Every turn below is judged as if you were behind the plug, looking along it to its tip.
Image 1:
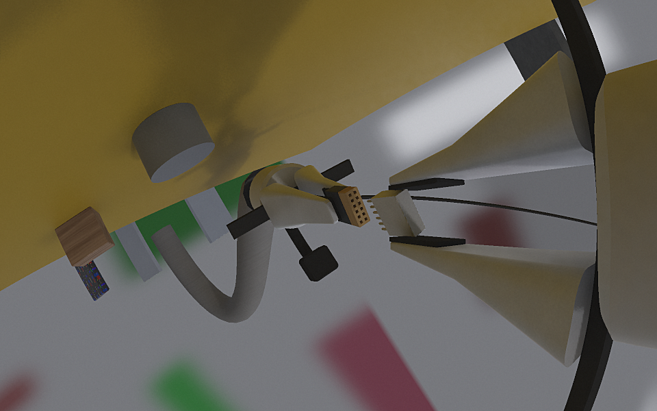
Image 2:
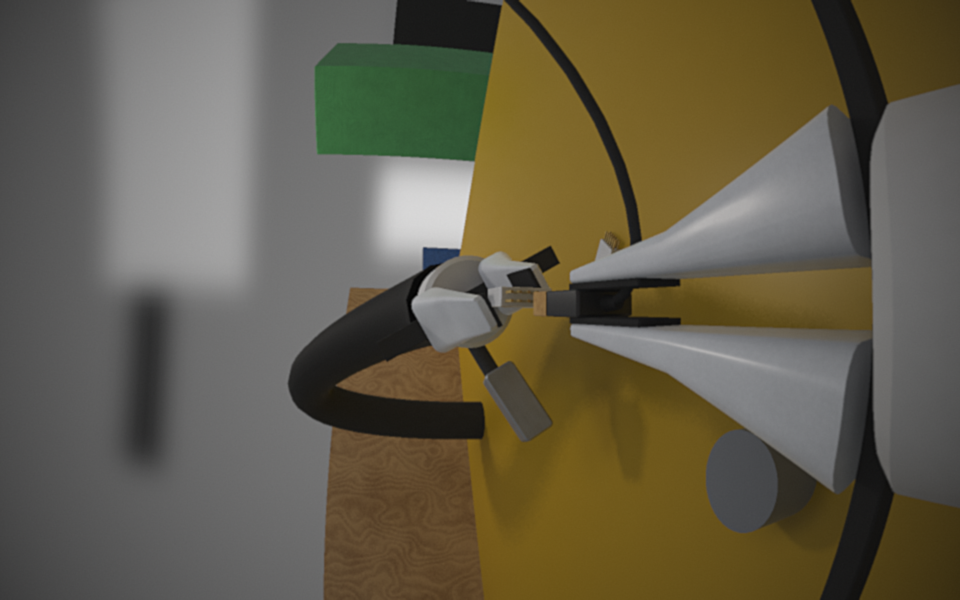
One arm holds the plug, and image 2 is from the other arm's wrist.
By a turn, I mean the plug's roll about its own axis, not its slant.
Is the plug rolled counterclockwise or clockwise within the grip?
counterclockwise

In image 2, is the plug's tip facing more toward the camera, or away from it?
toward

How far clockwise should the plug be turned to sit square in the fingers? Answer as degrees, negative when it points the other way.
30
